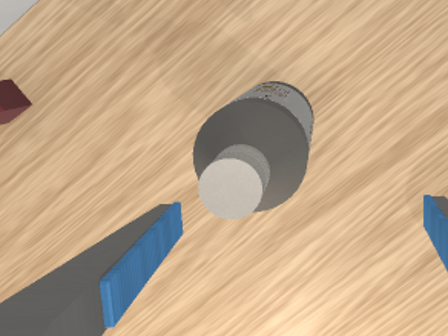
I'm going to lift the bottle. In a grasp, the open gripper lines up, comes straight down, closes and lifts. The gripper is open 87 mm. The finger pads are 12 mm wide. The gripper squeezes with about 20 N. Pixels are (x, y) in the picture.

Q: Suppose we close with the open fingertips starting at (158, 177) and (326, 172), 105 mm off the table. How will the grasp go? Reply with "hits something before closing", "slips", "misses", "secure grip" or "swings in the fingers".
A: secure grip
